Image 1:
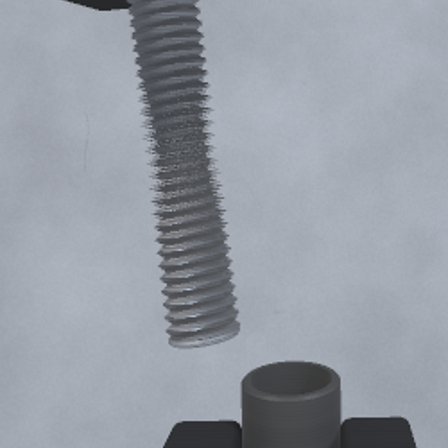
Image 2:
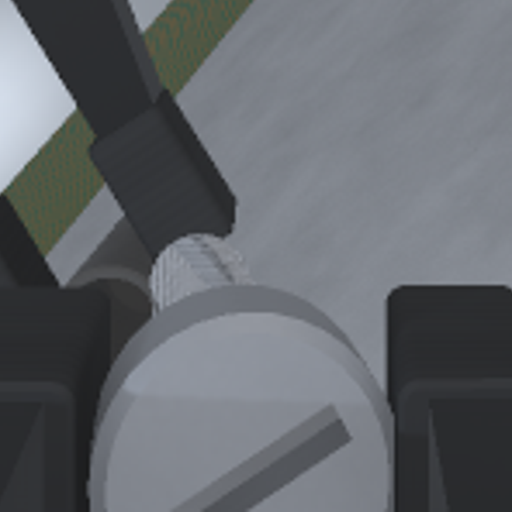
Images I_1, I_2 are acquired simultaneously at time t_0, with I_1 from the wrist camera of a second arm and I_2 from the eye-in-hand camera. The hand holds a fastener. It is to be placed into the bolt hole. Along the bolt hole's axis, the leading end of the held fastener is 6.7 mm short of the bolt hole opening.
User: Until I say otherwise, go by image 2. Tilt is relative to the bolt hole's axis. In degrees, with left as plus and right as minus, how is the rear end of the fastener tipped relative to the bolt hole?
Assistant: -8°
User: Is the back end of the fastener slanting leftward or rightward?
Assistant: It slants rightward.
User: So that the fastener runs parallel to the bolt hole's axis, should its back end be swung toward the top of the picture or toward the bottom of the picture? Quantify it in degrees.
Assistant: 1 degree down
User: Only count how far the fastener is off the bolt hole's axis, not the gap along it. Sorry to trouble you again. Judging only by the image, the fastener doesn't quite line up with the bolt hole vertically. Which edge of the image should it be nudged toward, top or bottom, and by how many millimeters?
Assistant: Bottom, 7 mm
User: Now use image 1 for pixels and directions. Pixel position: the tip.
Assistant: (204, 337)
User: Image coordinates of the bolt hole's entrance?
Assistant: (291, 378)
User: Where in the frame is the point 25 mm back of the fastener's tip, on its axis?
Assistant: (185, 183)
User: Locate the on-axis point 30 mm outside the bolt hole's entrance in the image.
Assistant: (288, 192)
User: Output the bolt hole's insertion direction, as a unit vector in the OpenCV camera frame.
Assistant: [0.01, 1.00, 0.01]
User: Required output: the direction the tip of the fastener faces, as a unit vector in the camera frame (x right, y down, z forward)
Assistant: [0.13, 0.99, -0.05]
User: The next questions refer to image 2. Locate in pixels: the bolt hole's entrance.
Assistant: (108, 334)
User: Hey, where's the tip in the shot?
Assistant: (199, 283)
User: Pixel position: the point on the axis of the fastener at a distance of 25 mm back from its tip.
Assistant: (210, 330)
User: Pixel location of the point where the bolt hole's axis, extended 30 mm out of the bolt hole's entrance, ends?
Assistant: (66, 403)
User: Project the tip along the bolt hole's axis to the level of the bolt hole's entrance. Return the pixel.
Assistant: (203, 272)
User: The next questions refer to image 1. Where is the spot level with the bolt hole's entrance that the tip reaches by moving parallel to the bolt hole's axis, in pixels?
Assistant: (205, 379)
